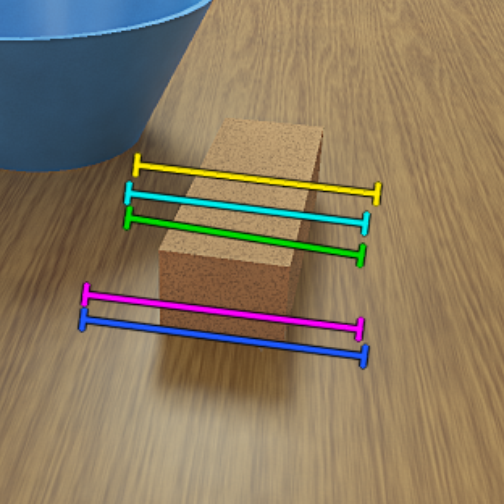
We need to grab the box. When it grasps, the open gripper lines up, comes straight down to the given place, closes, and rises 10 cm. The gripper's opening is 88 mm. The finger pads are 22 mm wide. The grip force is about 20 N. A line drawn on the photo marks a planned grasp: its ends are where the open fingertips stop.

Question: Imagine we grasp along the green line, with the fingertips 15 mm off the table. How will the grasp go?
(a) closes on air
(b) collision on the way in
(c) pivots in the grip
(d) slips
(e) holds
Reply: e
